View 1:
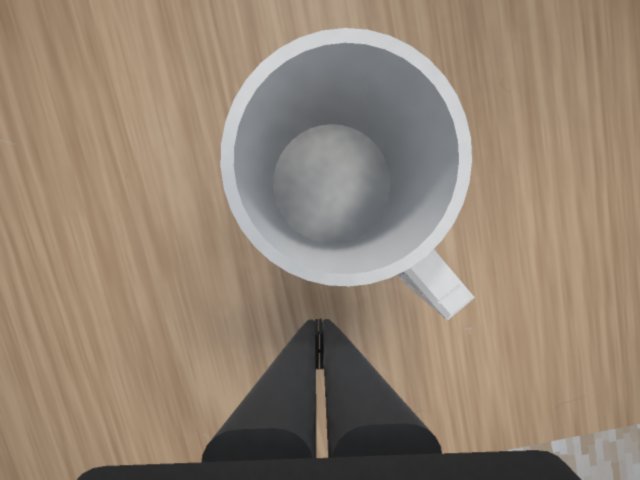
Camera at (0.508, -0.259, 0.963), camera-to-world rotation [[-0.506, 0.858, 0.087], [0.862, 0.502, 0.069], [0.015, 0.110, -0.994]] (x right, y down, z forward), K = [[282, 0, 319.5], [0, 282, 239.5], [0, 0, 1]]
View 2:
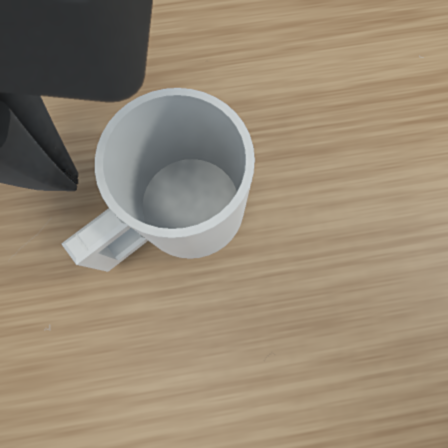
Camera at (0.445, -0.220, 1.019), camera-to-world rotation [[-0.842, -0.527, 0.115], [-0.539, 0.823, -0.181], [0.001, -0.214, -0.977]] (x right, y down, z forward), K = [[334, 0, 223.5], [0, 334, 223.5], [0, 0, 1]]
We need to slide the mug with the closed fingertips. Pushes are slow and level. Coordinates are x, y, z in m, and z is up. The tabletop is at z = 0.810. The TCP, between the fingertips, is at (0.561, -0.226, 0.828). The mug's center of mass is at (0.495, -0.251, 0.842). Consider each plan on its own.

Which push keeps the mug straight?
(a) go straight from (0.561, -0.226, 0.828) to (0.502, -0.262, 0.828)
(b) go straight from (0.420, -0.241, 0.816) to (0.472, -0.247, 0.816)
(b)
